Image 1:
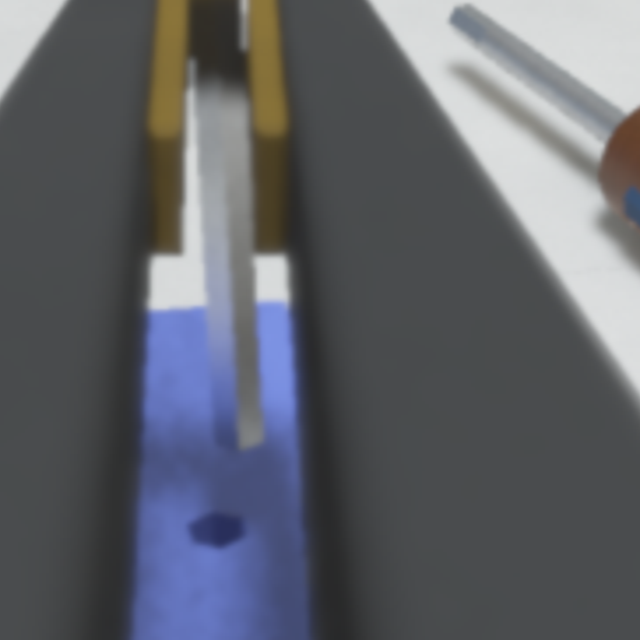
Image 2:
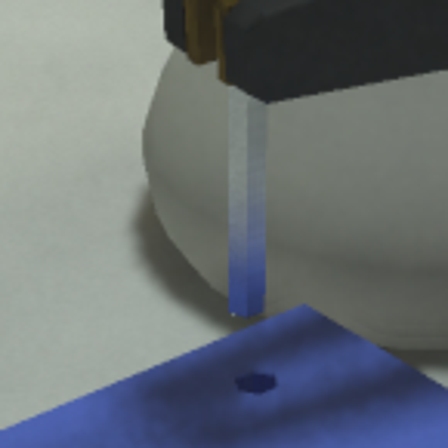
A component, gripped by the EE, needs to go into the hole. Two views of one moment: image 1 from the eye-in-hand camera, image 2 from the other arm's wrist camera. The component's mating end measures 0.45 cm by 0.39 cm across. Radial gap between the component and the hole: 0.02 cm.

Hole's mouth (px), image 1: (216, 527)
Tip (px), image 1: (239, 437)
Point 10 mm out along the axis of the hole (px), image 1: (214, 421)
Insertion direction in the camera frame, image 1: [0.00, 0.93, 0.37]
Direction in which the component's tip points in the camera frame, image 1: [0.04, 0.93, 0.37]
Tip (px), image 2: (246, 308)
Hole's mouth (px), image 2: (256, 382)
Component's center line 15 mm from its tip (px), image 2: (247, 186)
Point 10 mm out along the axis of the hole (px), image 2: (255, 303)
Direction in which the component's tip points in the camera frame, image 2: [0.10, 0.74, 0.66]
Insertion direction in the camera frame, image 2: [0.11, 0.76, 0.64]
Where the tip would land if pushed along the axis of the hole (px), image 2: (247, 375)
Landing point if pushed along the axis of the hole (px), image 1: (240, 526)

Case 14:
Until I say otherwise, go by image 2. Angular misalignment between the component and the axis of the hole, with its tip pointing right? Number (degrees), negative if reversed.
-1

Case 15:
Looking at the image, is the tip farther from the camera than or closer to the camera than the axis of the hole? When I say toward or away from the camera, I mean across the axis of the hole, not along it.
Farther

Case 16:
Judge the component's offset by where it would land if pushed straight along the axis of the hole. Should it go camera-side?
Yes.

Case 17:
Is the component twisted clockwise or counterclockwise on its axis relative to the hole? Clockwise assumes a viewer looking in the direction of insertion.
Clockwise

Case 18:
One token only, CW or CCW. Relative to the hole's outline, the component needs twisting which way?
CCW

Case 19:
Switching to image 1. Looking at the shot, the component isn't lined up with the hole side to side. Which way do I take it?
Left

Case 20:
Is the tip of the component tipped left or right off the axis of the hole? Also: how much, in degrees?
2 degrees right

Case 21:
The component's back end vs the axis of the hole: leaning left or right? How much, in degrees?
2 degrees left
